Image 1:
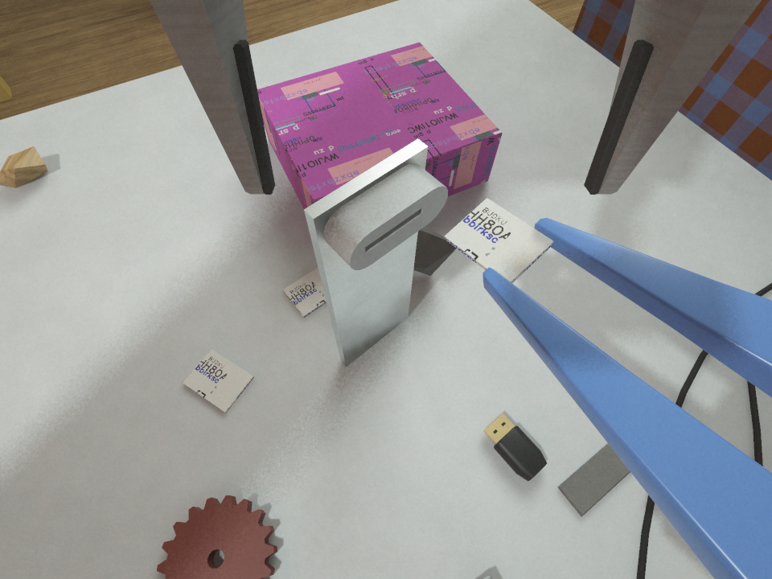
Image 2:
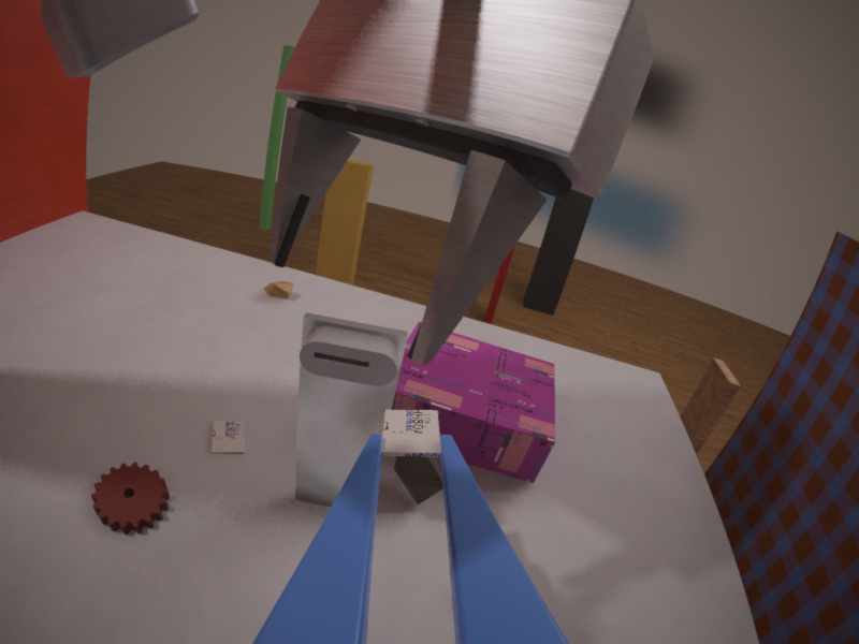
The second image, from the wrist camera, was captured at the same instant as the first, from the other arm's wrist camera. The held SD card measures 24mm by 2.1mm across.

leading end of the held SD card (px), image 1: [465, 218]
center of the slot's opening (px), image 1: [394, 230]
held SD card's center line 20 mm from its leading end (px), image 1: [505, 246]
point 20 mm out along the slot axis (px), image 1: [436, 268]
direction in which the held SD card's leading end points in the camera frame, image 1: [-0.64, -0.60, 0.48]
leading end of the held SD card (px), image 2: [411, 411]
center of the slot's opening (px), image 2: [341, 360]
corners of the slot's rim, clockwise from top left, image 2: [314, 352], [369, 362], [368, 368], [313, 357]
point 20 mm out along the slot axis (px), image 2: [333, 387]
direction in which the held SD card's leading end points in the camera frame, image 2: [-0.04, -0.35, 0.94]
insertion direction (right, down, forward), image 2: [-0.01, -0.46, 0.89]
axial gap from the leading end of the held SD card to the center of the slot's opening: 0.31 cm
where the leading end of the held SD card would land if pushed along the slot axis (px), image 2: [411, 407]
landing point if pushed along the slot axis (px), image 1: [460, 213]
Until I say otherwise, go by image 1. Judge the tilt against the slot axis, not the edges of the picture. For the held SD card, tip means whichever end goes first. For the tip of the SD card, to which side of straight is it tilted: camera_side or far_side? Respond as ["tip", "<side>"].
["tip", "far_side"]
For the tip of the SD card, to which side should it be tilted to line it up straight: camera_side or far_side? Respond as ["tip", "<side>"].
["tip", "camera_side"]
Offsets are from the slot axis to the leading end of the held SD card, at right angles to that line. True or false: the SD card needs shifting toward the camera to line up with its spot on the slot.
True
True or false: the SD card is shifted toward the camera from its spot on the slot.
False
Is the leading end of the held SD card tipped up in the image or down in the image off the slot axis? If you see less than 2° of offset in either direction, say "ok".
down
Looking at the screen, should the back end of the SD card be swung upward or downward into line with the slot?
downward
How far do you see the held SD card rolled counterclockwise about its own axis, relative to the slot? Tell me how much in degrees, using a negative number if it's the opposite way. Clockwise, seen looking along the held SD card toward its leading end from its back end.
10
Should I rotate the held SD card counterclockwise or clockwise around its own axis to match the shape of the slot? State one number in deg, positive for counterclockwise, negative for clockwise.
-10
